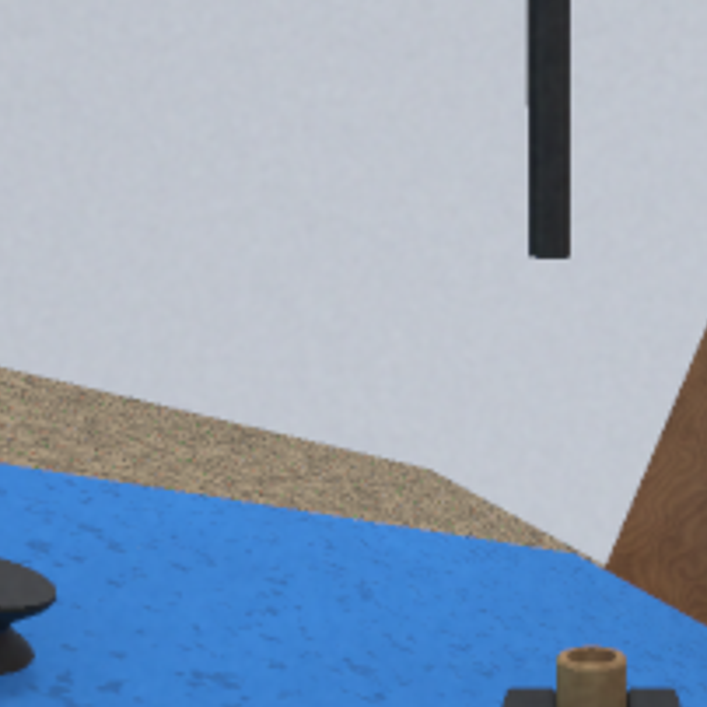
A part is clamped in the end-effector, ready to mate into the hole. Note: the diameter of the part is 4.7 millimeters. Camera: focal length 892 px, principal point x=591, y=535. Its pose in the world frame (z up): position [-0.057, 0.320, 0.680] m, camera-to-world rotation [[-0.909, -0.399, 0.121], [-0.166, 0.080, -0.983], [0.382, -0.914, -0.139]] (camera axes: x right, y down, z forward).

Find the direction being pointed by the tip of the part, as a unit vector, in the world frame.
[-0.34, -0.17, -0.92]
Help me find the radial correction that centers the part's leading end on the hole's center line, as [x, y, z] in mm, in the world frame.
[-4.9, 2.4, 1.7]
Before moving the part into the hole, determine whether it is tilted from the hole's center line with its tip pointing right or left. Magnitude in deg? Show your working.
Tip at x=549, y=257
20 mm back along its center line: x=549, y=61
If it were straight, that would be at x=547, y=65
The difference has a component of 1.8 px right
At about 9.32 px/mm, that's 1.8 / 9.32 = 0.2 mm
Its tail end leans asin(0.2 / 20) = 1° that way, so its tip points left
So: Left, 1 deg
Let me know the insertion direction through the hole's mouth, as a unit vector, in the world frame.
[-0.37, -0.09, -0.92]
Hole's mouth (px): x=591, y=655
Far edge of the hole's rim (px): x=590, y=648
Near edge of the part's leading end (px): x=548, y=256
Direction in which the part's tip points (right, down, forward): [-0.01, 0.97, 0.25]
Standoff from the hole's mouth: 45.5 mm
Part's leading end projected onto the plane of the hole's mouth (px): x=552, y=647
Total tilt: 5 deg
